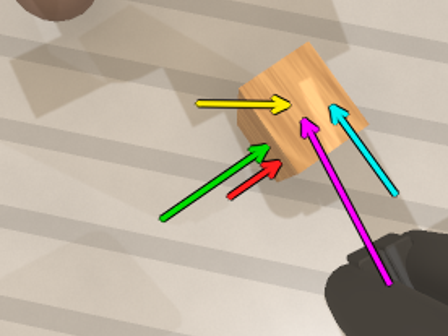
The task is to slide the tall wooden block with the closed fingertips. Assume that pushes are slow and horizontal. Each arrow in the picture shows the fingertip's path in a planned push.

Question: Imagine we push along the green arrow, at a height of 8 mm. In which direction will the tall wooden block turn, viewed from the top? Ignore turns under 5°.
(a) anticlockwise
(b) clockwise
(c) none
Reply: c
